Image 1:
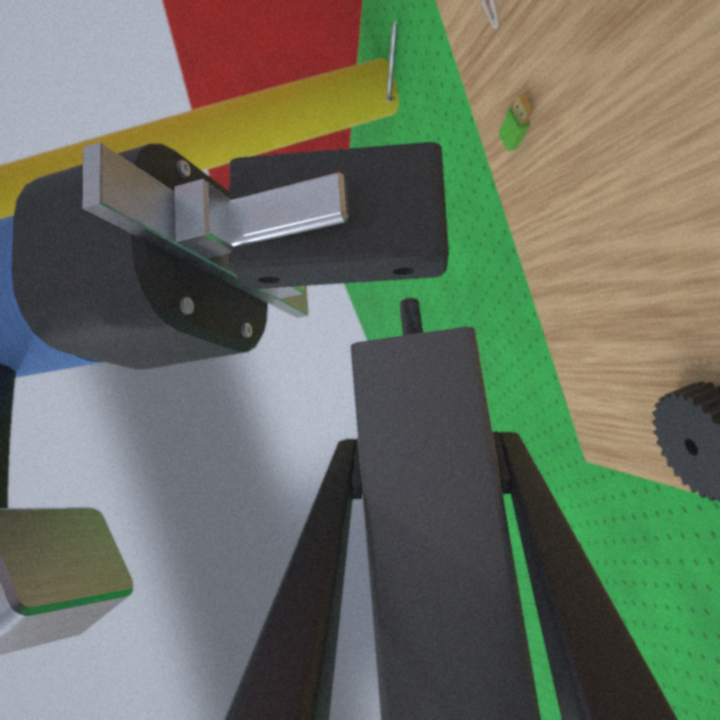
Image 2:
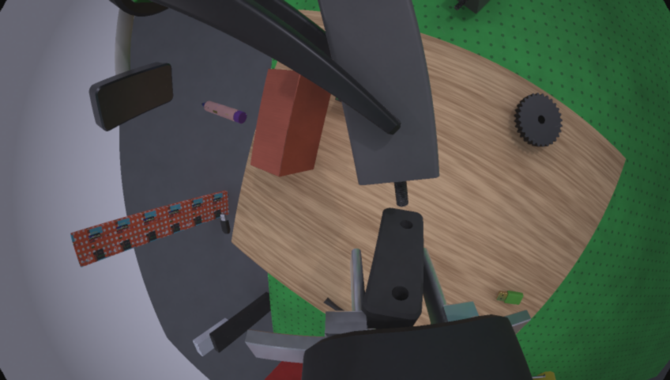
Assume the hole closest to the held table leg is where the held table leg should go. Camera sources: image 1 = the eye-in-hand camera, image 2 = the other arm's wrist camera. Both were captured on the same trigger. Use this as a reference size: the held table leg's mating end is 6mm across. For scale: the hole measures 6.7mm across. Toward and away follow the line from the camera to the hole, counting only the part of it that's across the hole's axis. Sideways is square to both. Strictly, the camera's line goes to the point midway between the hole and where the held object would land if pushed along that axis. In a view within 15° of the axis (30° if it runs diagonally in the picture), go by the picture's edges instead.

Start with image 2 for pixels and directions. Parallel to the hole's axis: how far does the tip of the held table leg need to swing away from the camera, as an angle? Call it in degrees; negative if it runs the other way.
2

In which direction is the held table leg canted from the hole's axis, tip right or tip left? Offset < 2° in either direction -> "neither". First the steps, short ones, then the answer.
Tip at (402, 203)
50 mm back along its center line: (387, 95)
If it were straight, that would be at (421, 97)
The difference has a component of 34.4 px left
At about 2.53 px/mm, that's 34.4 / 2.53 = 13.6 mm
Its tail end leans asin(13.6 / 50) = 16° that way, so its tip points right
Final answer: Right
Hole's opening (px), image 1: (403, 271)
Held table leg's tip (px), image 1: (409, 302)
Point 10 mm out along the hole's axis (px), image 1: (405, 303)
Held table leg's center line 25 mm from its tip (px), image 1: (418, 380)
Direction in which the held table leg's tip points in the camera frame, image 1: [-0.07, -0.89, 0.46]
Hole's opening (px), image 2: (406, 224)
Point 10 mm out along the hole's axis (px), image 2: (410, 208)
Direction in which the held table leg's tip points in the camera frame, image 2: [0.22, 0.88, 0.42]
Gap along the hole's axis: 11.0 mm
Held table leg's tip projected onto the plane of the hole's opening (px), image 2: (398, 221)
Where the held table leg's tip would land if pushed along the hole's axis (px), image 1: (407, 266)
